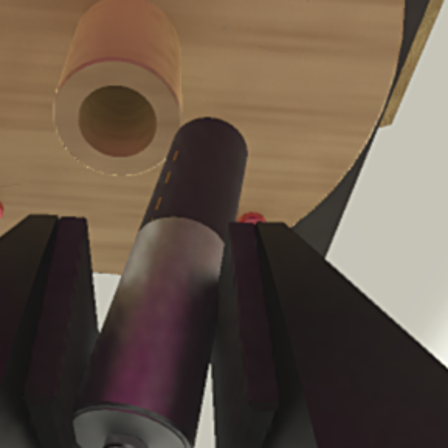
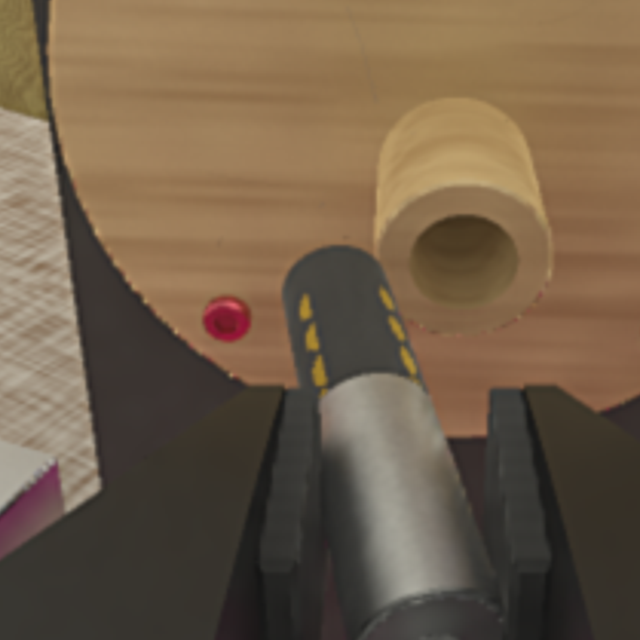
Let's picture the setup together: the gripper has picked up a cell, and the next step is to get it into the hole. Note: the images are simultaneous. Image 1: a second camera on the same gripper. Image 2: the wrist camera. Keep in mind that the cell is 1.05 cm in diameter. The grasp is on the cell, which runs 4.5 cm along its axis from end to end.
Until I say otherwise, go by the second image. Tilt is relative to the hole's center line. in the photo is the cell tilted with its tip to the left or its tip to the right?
left
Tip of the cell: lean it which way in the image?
Right
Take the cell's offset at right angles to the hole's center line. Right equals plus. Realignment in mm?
13.0 mm
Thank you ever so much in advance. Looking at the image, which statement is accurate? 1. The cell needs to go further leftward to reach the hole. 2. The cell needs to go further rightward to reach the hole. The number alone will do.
2
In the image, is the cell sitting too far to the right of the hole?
No
